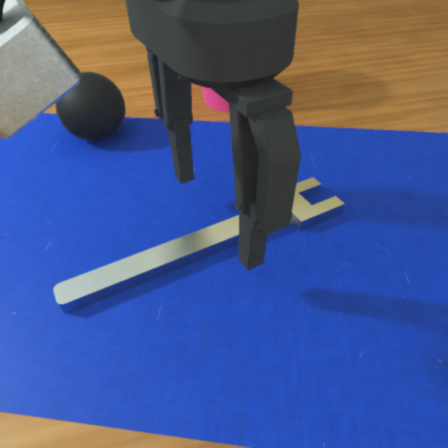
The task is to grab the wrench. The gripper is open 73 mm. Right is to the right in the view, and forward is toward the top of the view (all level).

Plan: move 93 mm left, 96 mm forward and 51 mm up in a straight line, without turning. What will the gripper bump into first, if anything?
Nothing
